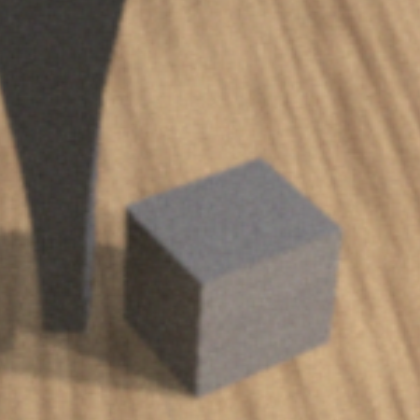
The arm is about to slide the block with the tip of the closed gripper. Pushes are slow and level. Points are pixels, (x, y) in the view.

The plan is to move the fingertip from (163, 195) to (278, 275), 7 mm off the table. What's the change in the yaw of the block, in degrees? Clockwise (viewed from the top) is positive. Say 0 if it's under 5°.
48

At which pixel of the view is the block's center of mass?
(229, 275)
